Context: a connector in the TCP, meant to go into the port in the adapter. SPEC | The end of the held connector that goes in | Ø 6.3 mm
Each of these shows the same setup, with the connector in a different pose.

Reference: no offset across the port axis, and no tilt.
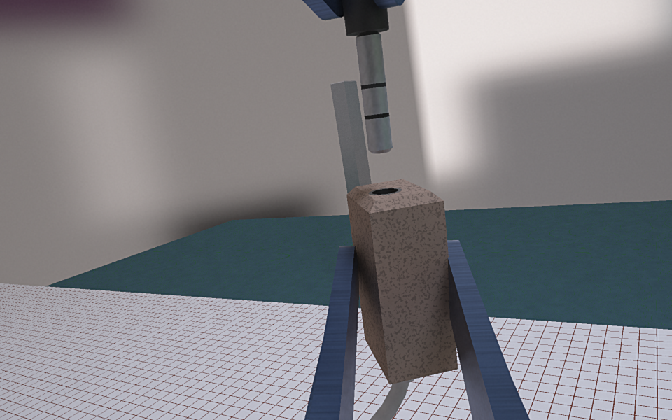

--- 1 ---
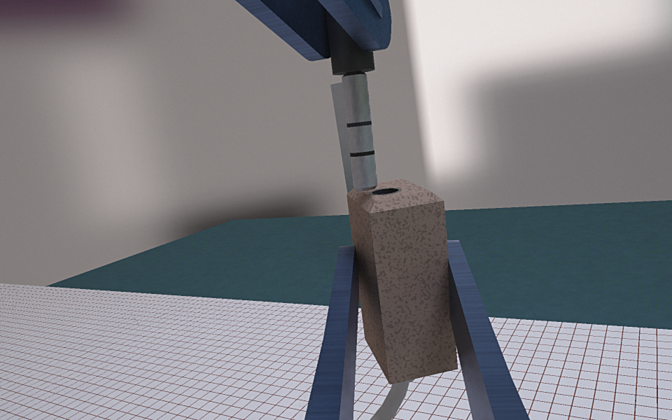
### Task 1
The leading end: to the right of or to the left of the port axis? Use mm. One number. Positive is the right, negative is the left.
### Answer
-5
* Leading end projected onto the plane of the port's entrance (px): [366, 195]
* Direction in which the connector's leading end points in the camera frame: [0.11, 0.98, 0.17]

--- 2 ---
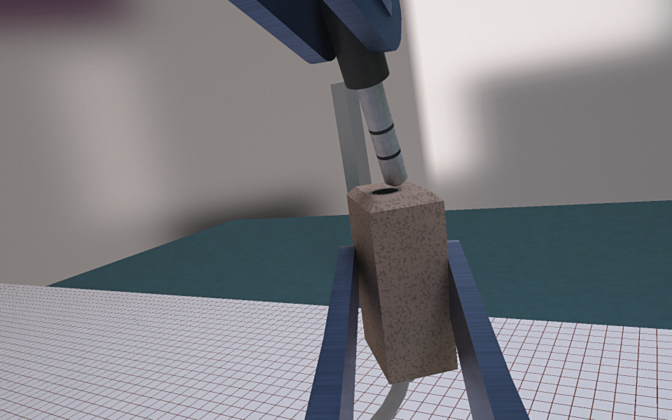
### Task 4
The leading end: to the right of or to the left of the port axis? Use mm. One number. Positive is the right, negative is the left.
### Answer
3
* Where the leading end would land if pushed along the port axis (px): [397, 188]
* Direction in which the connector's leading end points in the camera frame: [0.30, 0.77, 0.57]
